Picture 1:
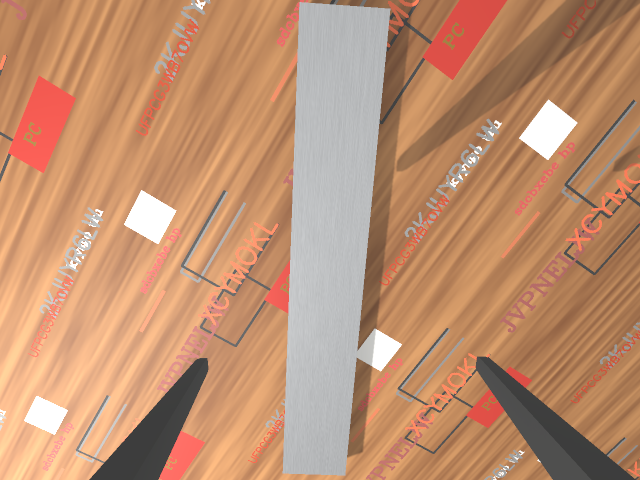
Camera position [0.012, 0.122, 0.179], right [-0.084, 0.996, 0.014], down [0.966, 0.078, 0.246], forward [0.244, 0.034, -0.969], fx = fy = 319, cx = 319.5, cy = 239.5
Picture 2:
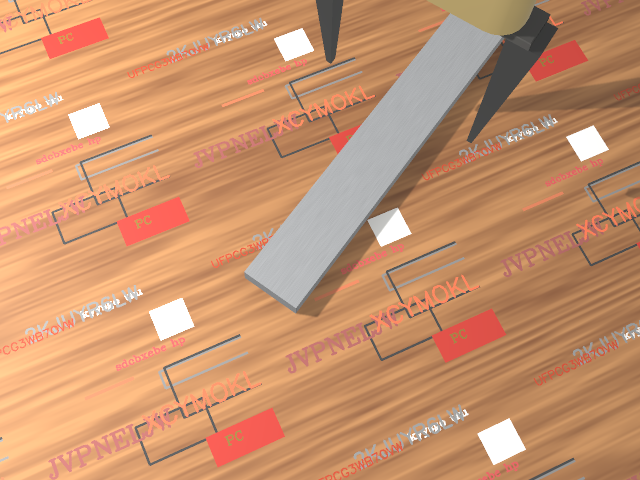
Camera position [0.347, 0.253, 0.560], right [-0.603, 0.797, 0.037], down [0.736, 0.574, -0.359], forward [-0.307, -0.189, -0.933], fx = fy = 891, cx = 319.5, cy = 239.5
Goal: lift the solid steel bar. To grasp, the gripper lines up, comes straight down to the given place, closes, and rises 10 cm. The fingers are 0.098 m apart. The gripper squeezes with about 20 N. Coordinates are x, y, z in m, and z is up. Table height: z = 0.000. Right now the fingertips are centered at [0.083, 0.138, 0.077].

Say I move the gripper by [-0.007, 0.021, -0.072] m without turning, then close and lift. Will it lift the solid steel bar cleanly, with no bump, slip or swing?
Yes.

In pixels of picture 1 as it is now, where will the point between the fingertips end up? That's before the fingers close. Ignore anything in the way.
[369, 277]
